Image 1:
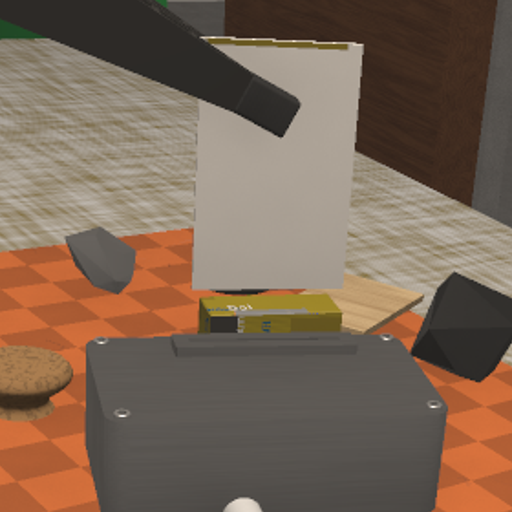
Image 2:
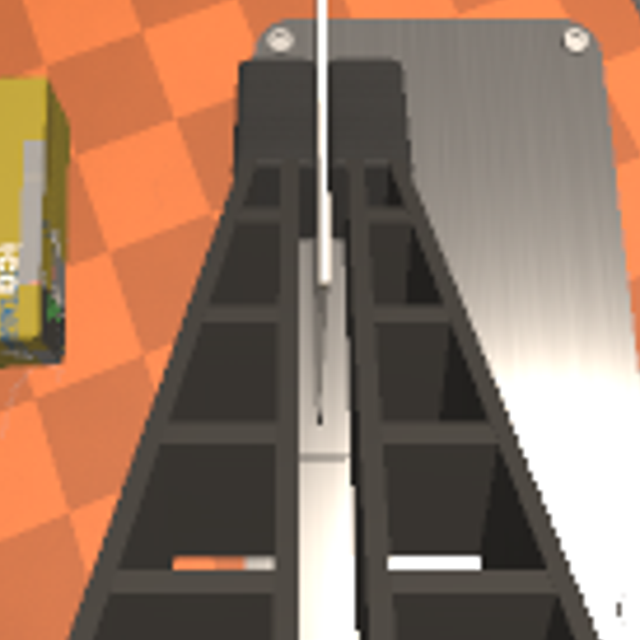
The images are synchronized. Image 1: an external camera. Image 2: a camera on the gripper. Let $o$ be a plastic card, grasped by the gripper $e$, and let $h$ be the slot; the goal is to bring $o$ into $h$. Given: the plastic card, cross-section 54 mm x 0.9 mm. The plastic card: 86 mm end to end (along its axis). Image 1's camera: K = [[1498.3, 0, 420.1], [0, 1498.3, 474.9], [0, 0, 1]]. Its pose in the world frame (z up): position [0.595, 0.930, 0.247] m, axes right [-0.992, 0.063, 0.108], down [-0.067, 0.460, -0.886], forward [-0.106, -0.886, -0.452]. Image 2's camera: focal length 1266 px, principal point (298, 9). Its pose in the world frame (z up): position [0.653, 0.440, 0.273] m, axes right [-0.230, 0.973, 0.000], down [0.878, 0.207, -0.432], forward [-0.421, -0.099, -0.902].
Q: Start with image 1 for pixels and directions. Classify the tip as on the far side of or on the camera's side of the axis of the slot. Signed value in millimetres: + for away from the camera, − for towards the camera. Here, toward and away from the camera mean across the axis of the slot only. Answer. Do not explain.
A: 0.0
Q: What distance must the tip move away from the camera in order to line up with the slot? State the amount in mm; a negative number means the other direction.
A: 0.0
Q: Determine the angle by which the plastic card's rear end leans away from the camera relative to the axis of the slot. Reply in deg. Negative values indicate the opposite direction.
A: 0
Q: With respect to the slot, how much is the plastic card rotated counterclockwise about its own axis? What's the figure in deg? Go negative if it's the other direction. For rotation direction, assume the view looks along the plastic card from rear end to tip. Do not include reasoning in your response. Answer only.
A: 0
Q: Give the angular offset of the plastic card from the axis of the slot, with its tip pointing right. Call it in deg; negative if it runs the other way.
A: 0
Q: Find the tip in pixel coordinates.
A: (268, 289)
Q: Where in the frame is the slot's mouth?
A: (265, 339)
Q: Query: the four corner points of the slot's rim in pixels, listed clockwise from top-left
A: (189, 339), (337, 337), (338, 339), (190, 341)
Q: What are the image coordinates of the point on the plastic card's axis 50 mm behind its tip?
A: (276, 149)
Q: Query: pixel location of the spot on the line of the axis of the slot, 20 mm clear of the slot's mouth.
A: (268, 286)
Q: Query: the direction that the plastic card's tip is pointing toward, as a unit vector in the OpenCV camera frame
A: [-0.10, 0.89, 0.45]
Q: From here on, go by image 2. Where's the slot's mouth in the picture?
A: (315, 269)
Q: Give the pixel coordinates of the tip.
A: (316, 242)
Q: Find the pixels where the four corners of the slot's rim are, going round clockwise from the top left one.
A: (309, 131), (319, 131), (321, 420), (310, 420)
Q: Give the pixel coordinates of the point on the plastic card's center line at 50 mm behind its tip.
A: (319, 145)
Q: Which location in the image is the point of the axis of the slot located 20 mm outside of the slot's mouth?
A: (316, 239)
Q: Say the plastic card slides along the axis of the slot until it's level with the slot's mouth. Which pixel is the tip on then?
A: (315, 269)
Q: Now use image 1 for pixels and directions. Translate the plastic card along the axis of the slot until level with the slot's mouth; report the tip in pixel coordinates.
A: (264, 339)
